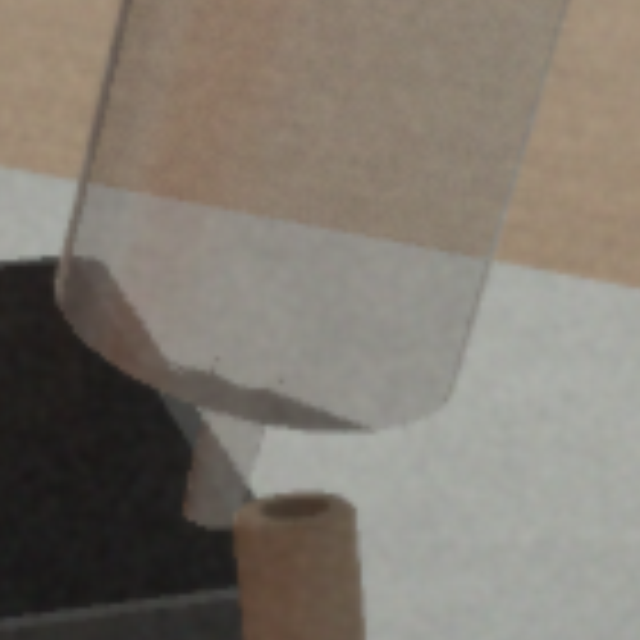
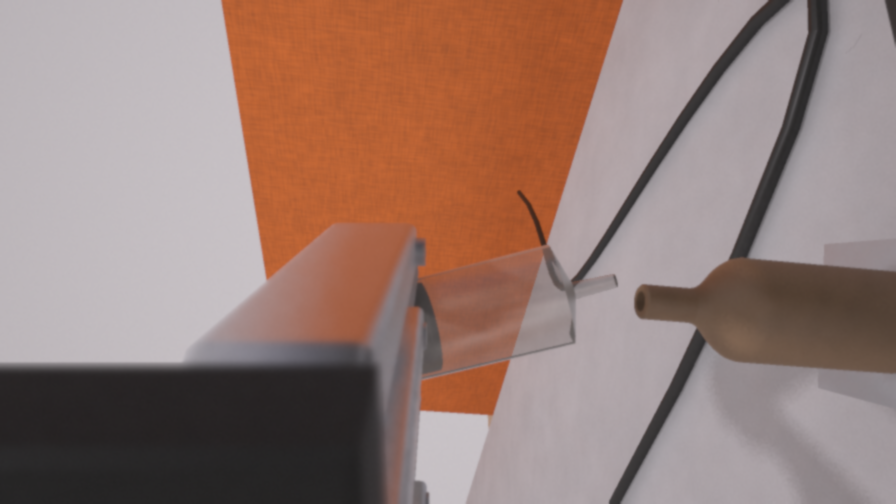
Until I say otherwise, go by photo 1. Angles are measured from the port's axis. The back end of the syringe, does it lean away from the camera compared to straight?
No
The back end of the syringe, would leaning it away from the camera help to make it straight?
Yes
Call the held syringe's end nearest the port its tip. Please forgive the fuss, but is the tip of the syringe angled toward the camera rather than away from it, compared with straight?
No
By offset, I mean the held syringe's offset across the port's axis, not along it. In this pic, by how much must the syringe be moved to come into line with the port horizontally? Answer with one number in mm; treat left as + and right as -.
-5 mm
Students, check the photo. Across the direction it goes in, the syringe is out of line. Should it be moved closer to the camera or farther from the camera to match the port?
Farther
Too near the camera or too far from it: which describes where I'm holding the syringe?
Too near the camera.
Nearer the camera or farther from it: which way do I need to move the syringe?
Farther from it.
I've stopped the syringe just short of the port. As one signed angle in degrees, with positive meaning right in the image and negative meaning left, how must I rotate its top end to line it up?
-18°
